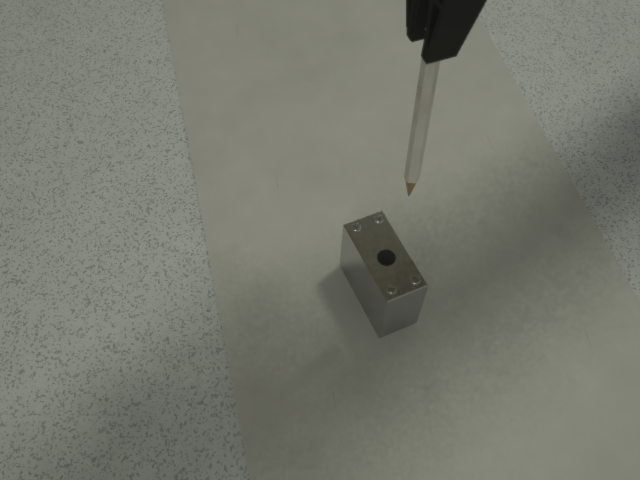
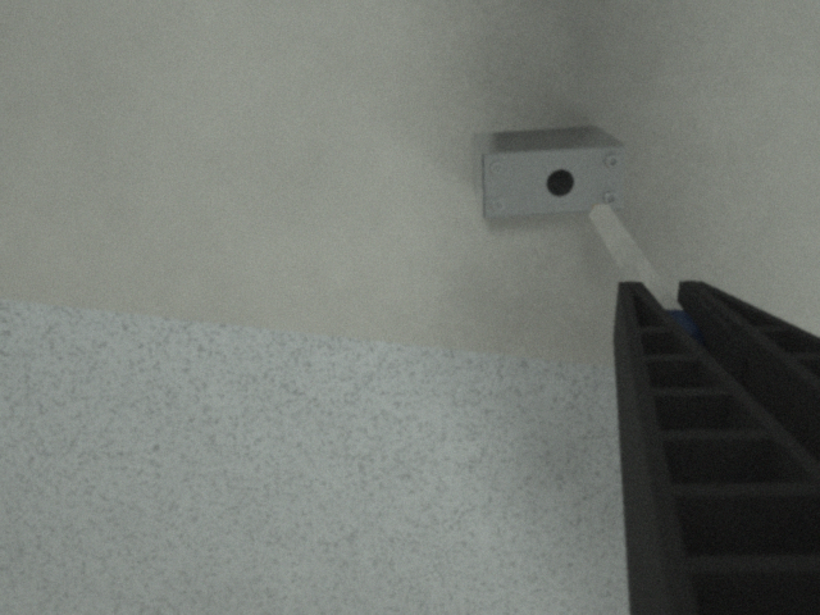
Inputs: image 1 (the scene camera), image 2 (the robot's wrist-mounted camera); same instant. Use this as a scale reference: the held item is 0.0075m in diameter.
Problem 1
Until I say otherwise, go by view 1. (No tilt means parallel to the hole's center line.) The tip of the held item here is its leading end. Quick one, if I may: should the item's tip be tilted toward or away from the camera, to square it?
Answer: Away

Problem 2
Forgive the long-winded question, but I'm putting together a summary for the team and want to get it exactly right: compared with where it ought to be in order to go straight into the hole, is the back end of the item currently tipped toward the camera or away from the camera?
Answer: Away

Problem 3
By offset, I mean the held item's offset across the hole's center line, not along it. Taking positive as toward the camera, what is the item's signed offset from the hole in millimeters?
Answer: -3 mm

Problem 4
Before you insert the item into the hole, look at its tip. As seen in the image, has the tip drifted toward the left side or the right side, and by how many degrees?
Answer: The right side, 2 degrees

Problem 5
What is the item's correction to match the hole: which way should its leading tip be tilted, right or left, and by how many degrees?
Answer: Left, 2 degrees

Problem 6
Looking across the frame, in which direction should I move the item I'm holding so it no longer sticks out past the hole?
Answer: To the left.

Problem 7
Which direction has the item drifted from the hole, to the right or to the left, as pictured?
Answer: It has drifted to the right.
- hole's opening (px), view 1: (386, 257)
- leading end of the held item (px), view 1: (408, 195)
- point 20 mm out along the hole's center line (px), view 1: (390, 238)
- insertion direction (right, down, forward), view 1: [-0.02, 0.54, 0.84]
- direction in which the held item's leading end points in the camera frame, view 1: [0.00, 0.59, 0.81]
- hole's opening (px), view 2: (560, 183)
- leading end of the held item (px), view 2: (594, 204)
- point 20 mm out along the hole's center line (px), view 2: (570, 195)
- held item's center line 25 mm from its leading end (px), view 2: (608, 225)
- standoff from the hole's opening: 55 mm
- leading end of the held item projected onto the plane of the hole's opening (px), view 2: (561, 168)
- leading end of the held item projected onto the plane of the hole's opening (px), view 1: (395, 254)
